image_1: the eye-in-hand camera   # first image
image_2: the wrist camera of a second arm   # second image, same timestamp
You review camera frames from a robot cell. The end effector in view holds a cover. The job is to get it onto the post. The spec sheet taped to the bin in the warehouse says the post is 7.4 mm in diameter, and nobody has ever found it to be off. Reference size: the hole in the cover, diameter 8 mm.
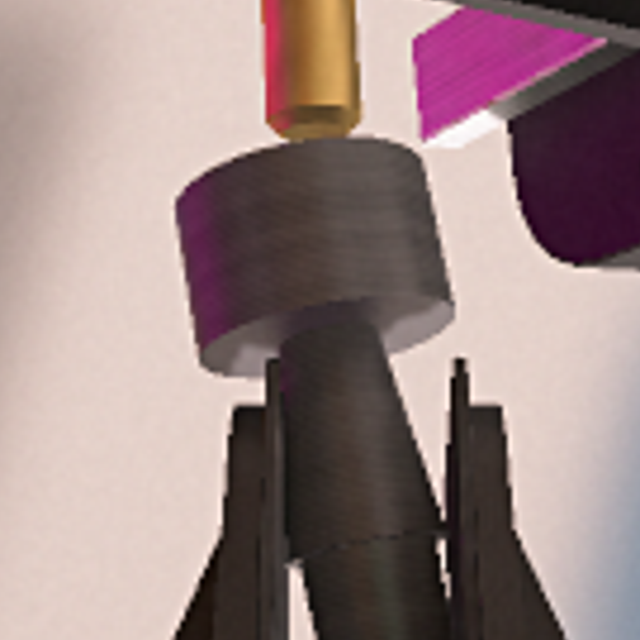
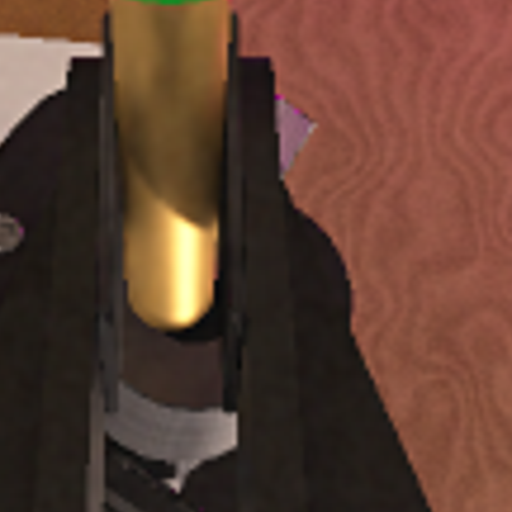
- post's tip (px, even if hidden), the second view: [170, 291]

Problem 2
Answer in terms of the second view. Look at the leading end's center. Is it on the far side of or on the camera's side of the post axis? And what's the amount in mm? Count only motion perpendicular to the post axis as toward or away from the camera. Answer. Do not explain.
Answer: far side, 1 mm

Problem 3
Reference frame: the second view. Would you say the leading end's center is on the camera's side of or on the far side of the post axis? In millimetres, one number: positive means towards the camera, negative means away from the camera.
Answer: -1
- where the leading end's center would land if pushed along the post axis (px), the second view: [192, 285]
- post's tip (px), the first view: [315, 133]
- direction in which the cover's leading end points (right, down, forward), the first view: [-0.19, -0.93, 0.32]
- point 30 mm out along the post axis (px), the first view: [336, 536]

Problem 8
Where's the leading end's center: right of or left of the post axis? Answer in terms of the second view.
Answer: right

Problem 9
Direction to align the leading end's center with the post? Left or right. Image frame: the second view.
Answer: left
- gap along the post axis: 4 mm
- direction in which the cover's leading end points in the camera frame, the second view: [0.12, -0.65, -0.75]
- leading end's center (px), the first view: [299, 187]

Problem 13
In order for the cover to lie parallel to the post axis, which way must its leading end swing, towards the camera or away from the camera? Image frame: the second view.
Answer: towards

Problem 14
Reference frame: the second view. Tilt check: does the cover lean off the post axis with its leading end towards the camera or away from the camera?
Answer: away
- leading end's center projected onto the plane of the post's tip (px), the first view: [297, 140]
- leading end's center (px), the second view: [192, 301]
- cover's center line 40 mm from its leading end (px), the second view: [144, 464]
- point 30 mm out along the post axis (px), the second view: [170, 399]
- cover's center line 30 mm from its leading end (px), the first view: [374, 582]

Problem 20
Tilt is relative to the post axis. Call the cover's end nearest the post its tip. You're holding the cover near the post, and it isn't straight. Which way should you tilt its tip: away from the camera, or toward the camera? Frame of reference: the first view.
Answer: toward
